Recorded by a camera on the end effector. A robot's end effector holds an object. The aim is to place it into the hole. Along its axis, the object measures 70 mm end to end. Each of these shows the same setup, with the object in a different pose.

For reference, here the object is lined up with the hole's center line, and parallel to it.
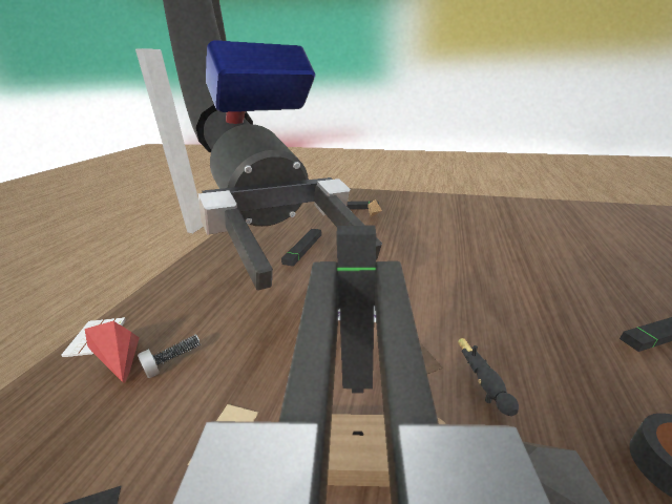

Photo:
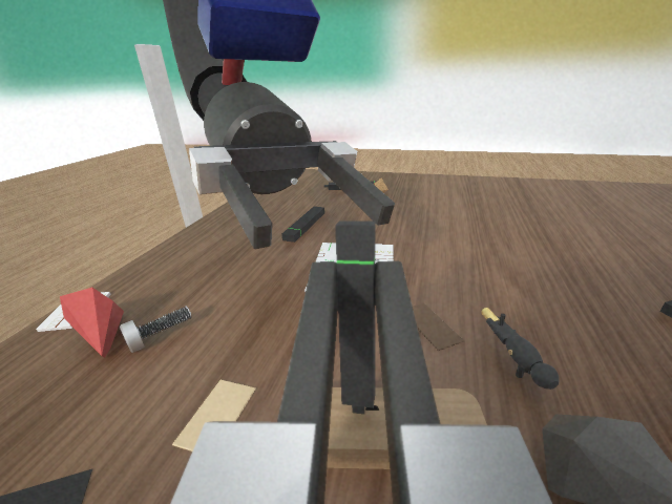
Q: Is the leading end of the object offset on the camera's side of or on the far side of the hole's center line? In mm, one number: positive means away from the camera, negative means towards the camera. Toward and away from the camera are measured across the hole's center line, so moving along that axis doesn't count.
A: -2.2

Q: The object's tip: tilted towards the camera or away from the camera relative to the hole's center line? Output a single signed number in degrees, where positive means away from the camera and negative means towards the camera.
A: -12
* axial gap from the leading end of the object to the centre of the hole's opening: 0.4 mm

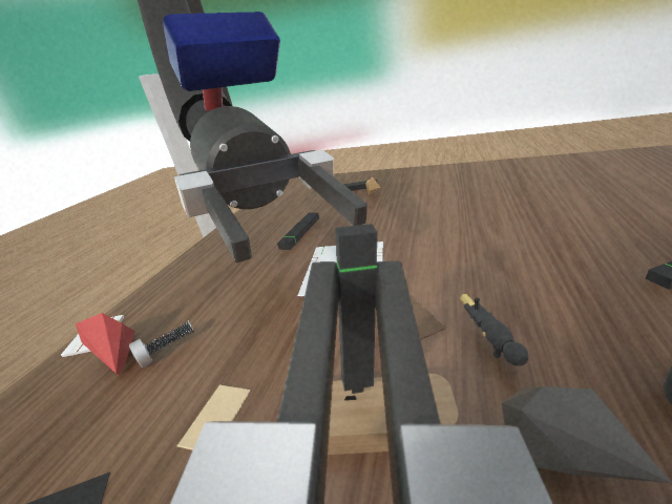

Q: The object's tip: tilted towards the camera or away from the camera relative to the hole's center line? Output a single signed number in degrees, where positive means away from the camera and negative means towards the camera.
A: 1
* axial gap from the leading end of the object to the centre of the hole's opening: 3.3 mm

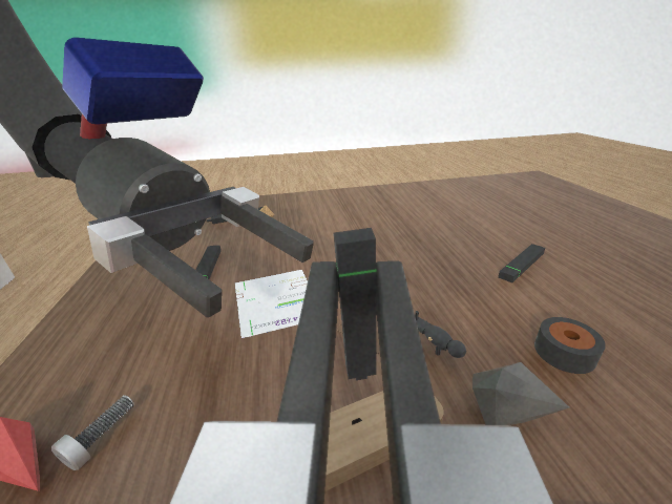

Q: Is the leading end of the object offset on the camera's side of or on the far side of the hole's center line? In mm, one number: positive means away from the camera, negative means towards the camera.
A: 1.1

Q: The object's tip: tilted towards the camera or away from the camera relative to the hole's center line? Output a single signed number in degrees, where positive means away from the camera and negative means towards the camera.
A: 7
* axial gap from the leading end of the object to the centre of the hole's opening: 26.8 mm

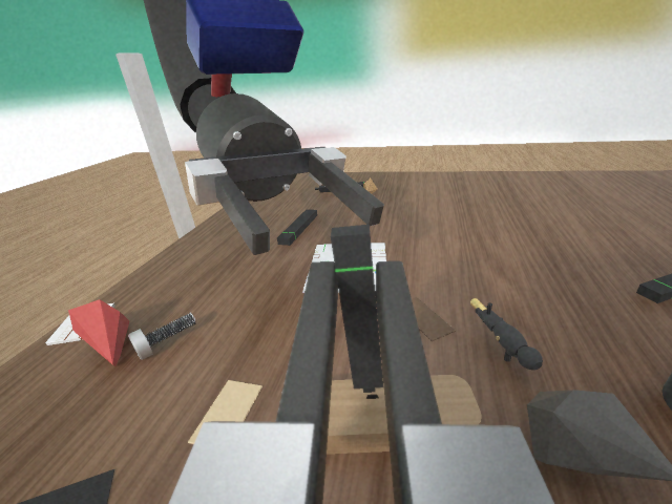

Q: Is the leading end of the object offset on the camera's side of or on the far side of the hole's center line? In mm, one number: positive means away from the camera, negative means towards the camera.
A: -0.1

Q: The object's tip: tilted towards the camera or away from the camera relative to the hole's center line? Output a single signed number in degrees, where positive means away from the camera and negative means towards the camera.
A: 0
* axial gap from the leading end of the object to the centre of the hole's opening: 3.6 mm

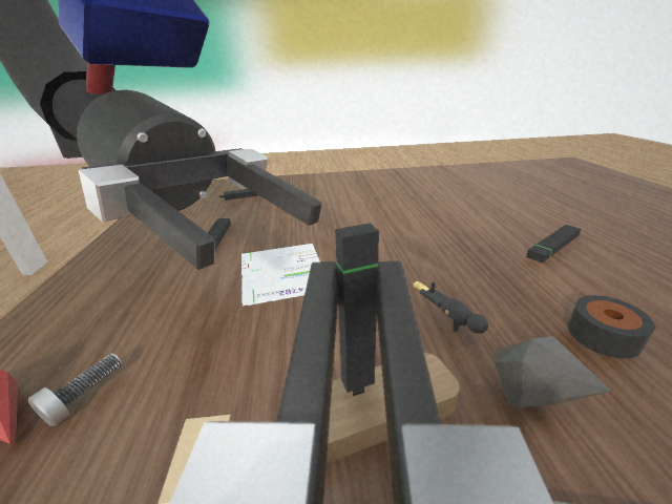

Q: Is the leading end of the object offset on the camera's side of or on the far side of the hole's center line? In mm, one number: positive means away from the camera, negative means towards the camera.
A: 0.0

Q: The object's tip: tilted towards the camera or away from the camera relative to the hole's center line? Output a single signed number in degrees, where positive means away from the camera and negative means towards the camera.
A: 0
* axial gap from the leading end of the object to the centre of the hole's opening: 0.5 mm

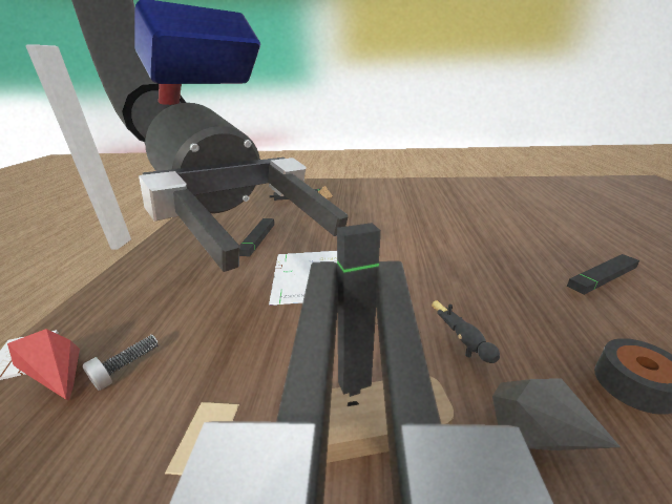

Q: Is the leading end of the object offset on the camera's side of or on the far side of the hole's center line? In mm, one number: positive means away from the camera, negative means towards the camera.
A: -3.2

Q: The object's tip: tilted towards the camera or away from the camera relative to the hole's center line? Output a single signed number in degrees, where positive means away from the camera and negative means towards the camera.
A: -1
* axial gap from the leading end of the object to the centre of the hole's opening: 10.3 mm

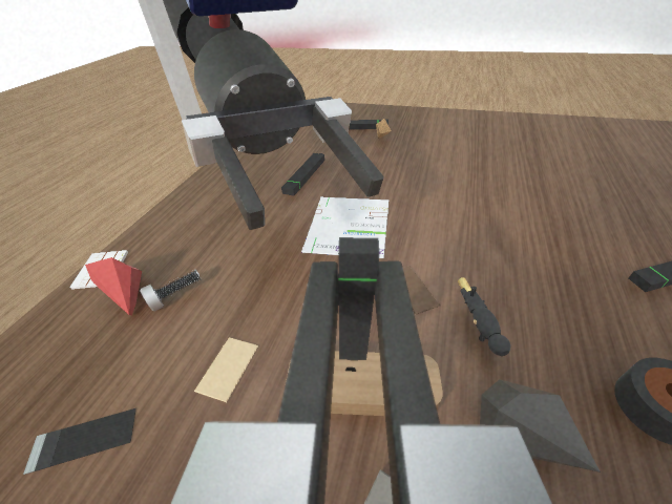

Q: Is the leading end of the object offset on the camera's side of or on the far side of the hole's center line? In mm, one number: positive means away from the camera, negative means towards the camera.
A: -0.3

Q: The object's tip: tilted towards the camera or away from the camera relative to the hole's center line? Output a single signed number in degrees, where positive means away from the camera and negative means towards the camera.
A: 4
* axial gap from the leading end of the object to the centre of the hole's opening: 9.8 mm
